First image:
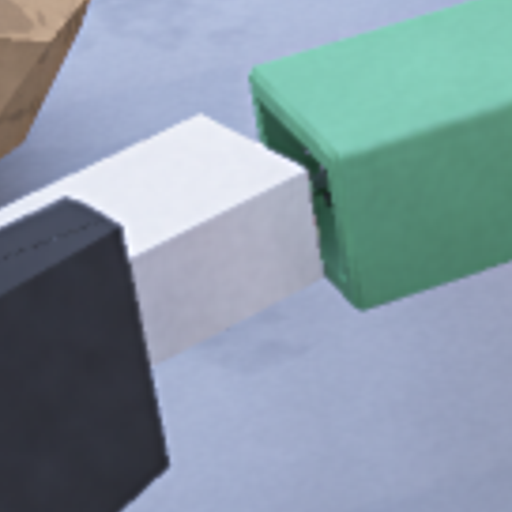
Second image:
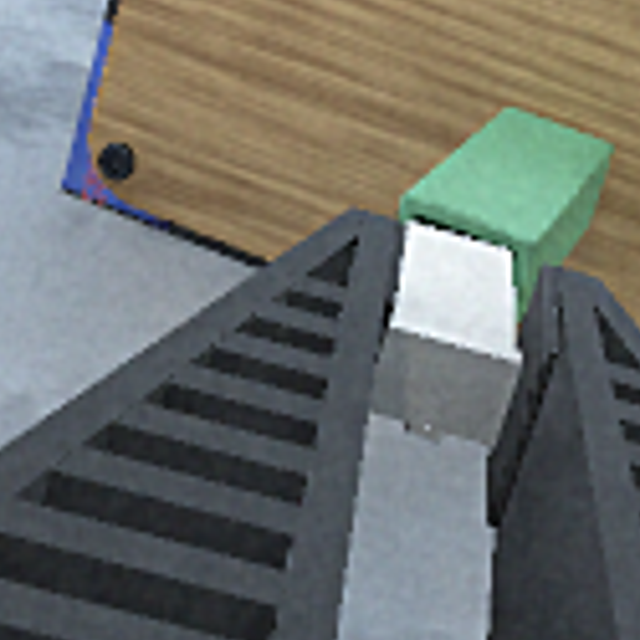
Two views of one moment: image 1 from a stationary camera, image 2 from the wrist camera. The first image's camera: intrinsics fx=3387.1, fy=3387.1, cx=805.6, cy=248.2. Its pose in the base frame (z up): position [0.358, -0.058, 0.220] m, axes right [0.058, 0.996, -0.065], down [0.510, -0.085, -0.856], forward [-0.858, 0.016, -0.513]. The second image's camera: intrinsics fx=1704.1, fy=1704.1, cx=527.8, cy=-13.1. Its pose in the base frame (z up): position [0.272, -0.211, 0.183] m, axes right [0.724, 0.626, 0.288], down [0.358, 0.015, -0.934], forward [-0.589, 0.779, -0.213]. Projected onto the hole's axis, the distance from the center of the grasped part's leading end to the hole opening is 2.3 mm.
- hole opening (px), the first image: (301, 189)
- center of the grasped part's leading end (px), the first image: (265, 193)
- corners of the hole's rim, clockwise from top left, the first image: (258, 97), (326, 169), (344, 283), (276, 209)
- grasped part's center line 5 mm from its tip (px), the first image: (198, 227)
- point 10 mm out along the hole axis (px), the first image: (145, 239)
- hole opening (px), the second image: (453, 268)
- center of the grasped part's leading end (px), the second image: (449, 270)
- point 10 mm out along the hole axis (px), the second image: (423, 300)
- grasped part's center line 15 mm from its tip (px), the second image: (443, 337)
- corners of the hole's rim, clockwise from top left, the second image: (413, 212), (516, 251), (493, 324), (392, 284)
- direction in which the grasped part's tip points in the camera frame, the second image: [-0.01, -0.23, 0.97]
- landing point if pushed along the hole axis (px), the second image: (456, 263)
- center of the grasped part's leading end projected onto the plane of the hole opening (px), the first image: (300, 182)
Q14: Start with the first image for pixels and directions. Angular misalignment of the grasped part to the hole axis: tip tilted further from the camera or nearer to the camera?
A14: further
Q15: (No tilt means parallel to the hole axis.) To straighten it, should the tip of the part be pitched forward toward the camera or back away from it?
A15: The tip should be pitched forward toward the camera.
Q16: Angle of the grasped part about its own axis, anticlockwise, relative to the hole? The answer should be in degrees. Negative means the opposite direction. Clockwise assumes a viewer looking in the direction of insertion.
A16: -1
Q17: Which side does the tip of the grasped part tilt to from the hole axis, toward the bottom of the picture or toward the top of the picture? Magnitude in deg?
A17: up, 8 deg
